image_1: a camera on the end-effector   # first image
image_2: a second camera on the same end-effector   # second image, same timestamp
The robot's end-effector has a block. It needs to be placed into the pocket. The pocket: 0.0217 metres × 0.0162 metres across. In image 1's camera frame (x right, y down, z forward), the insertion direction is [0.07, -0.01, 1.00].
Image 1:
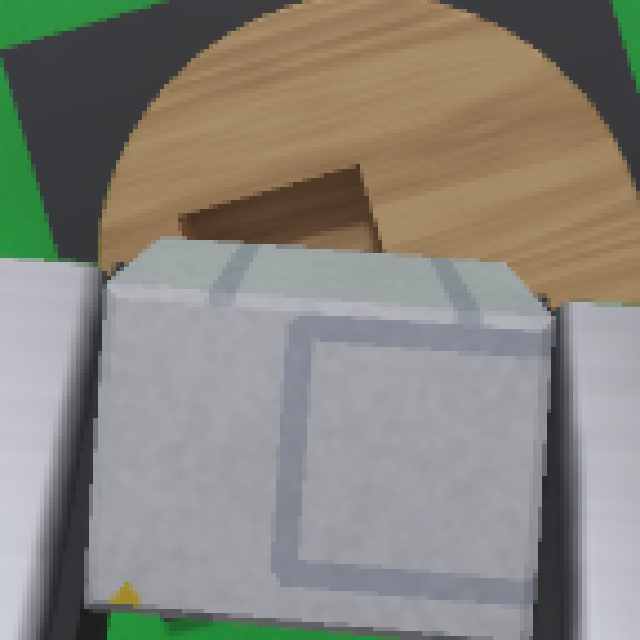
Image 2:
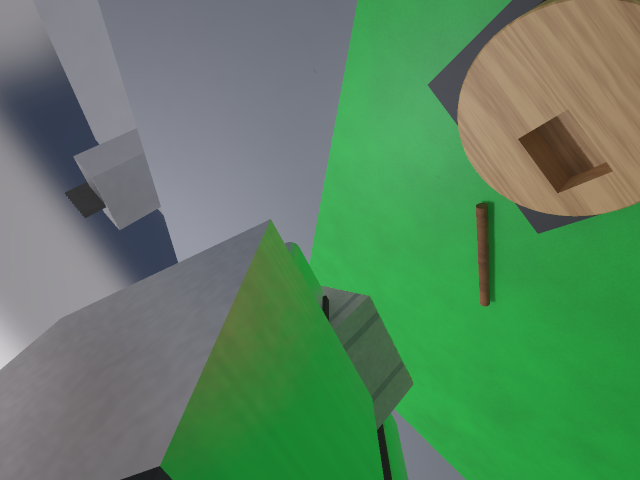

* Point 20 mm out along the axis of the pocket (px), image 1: (280, 280)
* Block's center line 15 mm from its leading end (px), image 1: (319, 425)
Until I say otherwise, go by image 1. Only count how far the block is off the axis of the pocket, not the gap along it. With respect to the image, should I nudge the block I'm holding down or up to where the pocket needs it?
down
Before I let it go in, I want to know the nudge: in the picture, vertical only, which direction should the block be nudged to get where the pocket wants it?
Down
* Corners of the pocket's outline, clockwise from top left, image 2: (517, 139), (568, 109), (613, 171), (557, 193)
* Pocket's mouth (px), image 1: (287, 259)
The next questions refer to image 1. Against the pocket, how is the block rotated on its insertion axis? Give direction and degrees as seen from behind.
Clockwise 20°
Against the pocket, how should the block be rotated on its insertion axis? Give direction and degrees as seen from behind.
Anticlockwise 20°
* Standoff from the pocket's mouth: 86.8 mm
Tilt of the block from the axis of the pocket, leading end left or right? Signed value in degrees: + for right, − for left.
0
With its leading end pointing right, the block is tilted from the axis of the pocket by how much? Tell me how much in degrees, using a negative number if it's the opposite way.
0
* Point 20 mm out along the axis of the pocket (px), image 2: (534, 186)
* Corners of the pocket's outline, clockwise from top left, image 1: (177, 216), (359, 164), (398, 302), (216, 352)
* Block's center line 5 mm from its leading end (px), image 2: (348, 348)
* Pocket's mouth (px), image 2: (562, 154)
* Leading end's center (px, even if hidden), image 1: (323, 374)
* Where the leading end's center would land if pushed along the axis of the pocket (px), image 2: (548, 140)
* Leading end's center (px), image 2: (365, 330)
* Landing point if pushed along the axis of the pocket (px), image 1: (333, 236)
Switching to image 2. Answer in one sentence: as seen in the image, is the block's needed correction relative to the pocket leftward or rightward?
Its needed correction is rightward.
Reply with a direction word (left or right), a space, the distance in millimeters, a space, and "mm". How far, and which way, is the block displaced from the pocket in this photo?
left 5.7 mm
